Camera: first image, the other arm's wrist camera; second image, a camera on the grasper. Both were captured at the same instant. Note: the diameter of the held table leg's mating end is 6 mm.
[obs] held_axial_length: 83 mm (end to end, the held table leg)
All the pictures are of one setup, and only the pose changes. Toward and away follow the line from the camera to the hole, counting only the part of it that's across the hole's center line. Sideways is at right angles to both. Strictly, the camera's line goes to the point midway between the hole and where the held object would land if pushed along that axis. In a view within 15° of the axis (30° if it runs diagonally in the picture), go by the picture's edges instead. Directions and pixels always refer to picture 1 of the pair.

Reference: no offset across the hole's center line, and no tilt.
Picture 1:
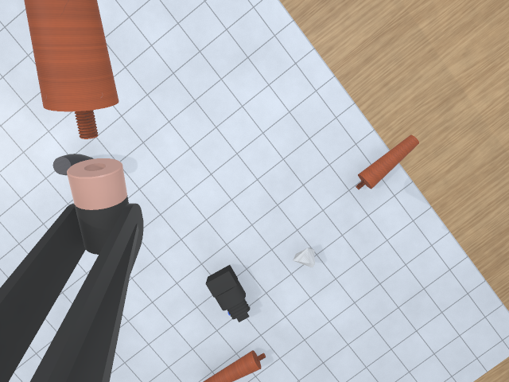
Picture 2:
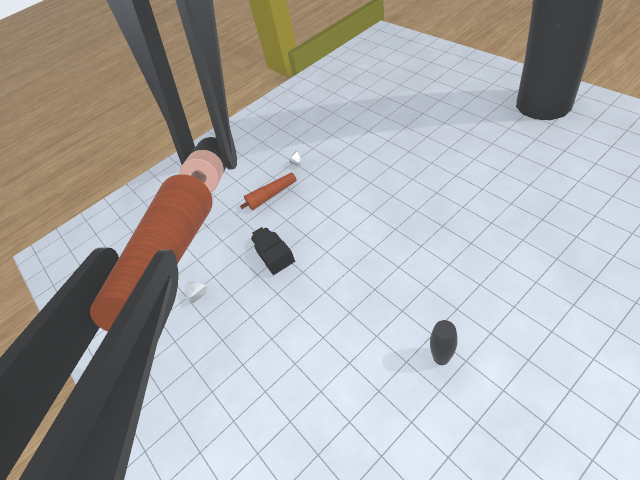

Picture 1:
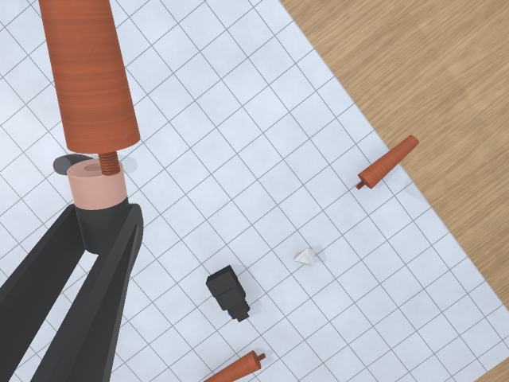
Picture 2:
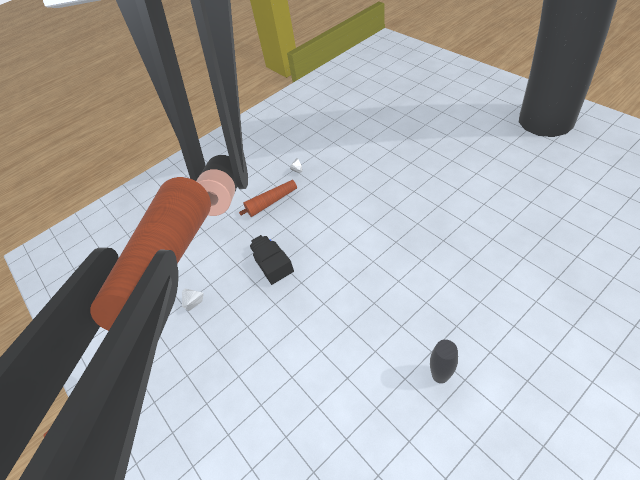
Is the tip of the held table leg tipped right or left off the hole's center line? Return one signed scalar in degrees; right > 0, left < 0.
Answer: 2
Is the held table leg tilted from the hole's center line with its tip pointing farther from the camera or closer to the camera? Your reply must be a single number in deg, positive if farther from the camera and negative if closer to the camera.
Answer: 1
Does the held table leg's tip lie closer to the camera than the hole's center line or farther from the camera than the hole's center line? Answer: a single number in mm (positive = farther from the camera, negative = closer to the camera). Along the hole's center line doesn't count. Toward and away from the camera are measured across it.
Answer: -7.6
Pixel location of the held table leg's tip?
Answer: (111, 172)
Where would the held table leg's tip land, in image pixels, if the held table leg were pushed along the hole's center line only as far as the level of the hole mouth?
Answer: (111, 173)
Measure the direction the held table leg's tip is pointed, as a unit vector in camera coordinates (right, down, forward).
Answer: [0.01, 0.89, 0.46]

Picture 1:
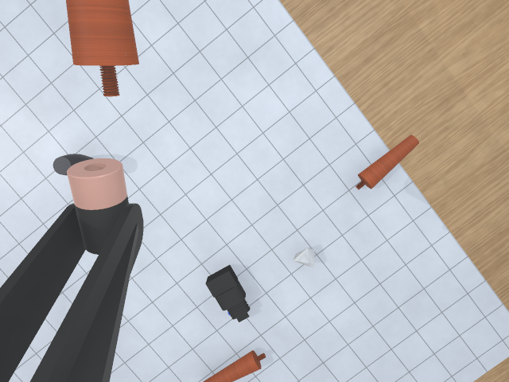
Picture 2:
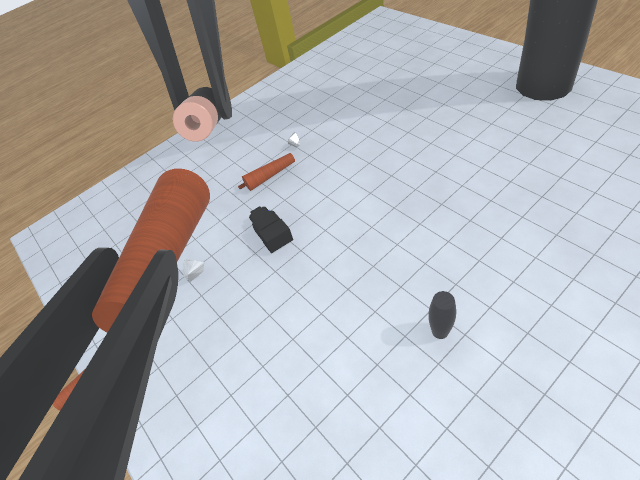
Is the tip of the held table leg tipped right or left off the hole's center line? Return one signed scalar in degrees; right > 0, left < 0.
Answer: -1
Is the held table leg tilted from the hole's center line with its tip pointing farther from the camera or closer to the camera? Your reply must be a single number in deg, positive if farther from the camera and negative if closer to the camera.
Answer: -3
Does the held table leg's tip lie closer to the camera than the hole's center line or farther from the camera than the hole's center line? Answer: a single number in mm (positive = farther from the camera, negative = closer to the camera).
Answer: 16.6
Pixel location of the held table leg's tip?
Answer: (111, 95)
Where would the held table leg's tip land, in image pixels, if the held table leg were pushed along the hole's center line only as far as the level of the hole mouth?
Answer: (120, 148)
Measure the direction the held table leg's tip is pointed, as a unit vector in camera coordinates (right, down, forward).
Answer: [-0.01, 0.92, 0.38]

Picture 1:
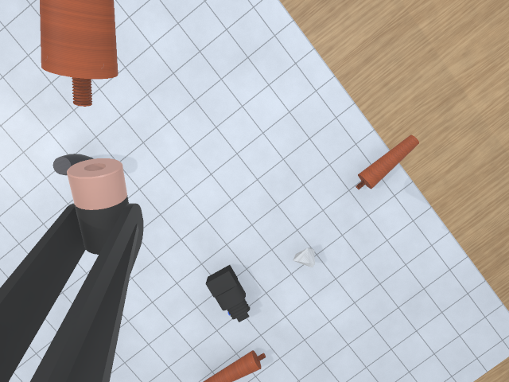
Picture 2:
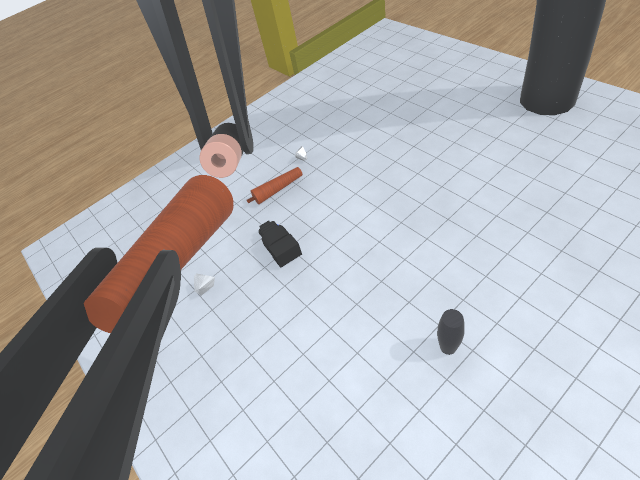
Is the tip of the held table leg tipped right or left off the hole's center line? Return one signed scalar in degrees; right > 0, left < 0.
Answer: -8
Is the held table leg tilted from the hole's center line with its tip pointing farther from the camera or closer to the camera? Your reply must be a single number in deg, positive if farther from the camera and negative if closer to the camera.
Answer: 6
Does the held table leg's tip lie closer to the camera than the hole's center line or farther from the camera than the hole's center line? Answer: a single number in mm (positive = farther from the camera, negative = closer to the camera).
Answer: 5.9
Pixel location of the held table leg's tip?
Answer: (82, 104)
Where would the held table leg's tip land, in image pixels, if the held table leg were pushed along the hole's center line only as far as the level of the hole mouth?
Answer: (94, 161)
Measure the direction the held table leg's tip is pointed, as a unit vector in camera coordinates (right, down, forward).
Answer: [-0.18, 0.87, 0.45]

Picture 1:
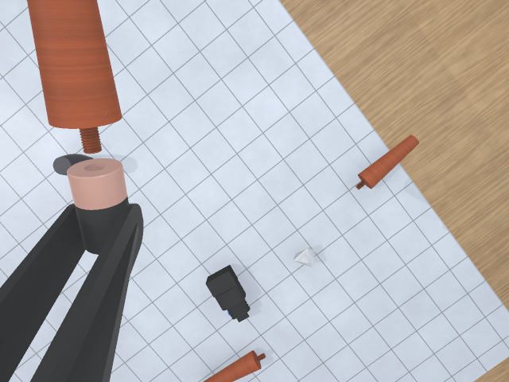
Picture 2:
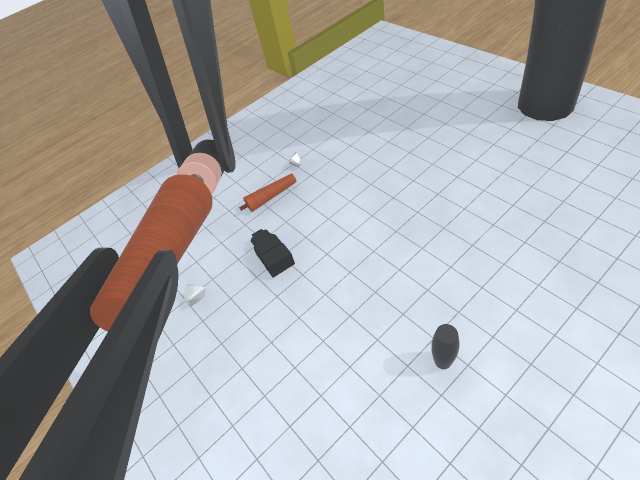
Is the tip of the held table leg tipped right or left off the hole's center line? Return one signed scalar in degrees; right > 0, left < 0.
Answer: 0
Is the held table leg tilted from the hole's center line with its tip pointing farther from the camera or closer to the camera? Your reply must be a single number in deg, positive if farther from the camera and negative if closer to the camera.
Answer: 0
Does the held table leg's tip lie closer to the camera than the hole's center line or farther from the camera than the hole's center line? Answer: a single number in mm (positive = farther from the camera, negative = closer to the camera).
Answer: 0.4
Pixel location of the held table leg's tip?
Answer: (92, 151)
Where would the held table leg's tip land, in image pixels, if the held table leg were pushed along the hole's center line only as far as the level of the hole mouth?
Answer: (96, 166)
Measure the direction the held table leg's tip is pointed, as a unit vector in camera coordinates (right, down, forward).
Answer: [-0.02, 0.90, 0.43]
